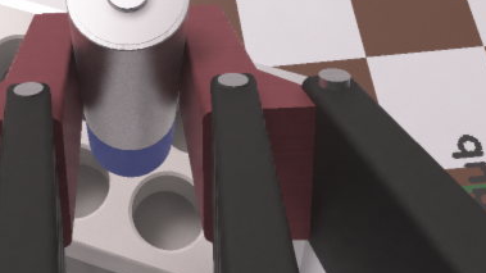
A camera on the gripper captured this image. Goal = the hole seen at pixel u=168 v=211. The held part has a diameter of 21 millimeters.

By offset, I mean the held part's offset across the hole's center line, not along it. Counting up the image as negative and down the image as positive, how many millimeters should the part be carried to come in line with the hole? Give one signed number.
+7.1 mm
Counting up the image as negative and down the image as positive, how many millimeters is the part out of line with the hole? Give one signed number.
-7.1 mm
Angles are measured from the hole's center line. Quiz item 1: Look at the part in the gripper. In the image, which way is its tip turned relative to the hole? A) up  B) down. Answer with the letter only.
B
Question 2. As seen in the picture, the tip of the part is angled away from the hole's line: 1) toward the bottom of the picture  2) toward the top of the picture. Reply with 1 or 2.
1
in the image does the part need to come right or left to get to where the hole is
right
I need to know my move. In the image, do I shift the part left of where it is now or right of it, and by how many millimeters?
Right of it, 11.5 mm
